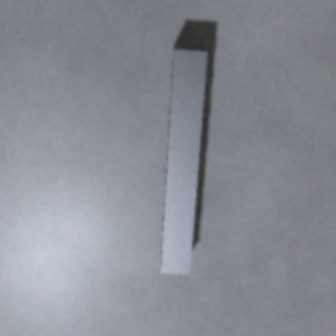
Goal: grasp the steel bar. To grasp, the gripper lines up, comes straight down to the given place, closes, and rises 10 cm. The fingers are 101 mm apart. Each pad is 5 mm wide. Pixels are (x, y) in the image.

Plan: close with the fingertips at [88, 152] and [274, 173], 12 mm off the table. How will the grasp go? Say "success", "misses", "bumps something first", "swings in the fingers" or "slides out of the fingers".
success
